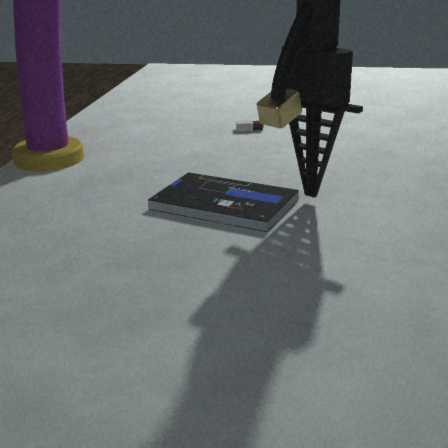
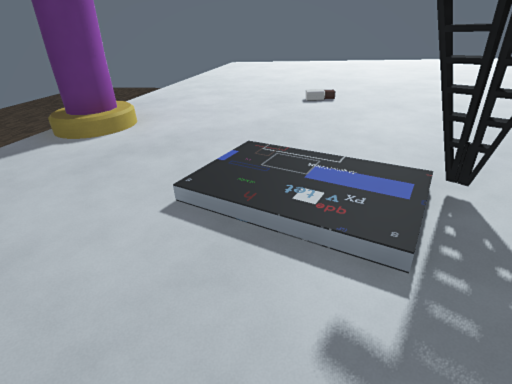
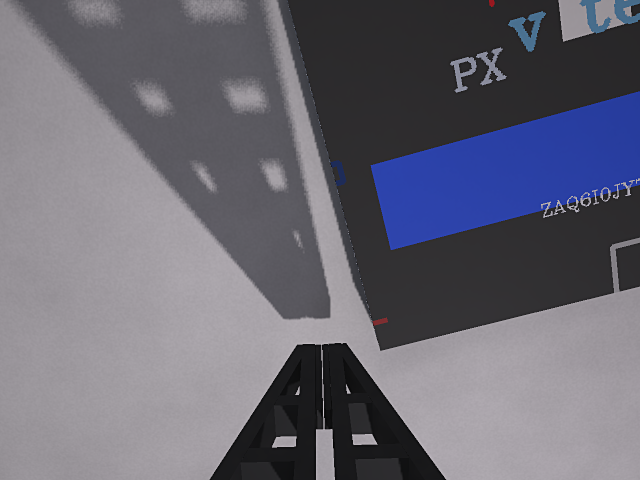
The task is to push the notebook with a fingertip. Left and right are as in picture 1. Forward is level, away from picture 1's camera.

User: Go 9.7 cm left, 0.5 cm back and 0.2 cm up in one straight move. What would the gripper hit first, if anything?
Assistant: The notebook
